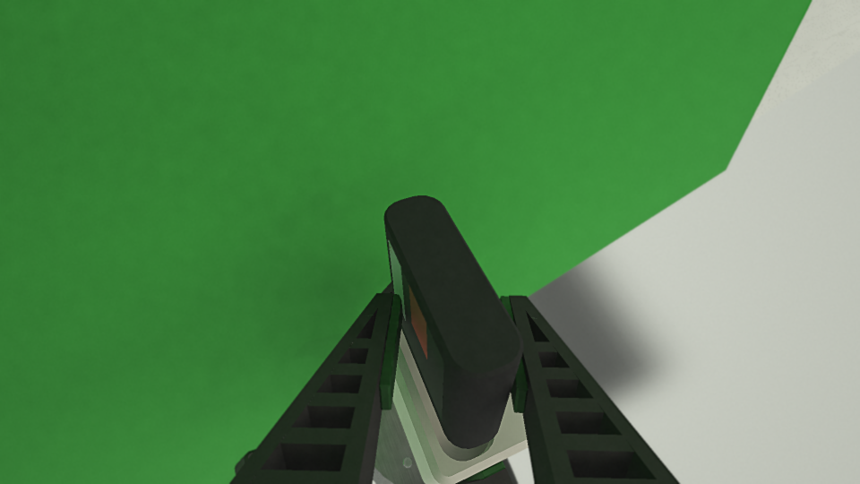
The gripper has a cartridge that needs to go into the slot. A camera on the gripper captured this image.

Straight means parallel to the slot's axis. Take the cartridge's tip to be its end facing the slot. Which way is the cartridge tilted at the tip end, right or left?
Right
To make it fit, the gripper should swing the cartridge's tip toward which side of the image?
Left
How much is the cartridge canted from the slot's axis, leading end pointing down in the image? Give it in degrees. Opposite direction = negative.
11.8
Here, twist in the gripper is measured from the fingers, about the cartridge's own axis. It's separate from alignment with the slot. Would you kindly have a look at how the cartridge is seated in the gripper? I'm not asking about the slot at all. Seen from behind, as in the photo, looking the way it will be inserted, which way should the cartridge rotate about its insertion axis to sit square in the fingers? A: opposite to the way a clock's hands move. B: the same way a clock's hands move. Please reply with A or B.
B
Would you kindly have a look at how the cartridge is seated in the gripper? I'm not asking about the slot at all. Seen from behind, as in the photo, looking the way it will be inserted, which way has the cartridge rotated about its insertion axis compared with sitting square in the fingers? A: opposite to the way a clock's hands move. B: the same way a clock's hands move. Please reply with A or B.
A
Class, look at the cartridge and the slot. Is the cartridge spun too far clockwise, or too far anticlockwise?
clockwise
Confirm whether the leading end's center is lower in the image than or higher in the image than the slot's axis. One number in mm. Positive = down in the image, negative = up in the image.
-0.2
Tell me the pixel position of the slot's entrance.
(440, 371)
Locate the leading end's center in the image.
(442, 360)
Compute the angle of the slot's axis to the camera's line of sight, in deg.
14.5
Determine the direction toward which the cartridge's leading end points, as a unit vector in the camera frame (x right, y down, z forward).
[0.01, 0.65, 0.76]
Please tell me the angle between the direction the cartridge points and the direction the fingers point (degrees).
70.4
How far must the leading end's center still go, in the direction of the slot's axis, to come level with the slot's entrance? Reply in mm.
Can't tell exactly from nearly end-on: roughly 10 to 26 mm. A side view would settle it.
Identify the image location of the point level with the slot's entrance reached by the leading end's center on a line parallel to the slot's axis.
(438, 370)
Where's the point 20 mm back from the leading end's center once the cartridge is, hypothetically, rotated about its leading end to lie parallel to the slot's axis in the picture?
(451, 340)
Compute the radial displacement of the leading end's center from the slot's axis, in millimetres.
0.6
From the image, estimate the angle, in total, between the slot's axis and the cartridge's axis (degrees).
12.8
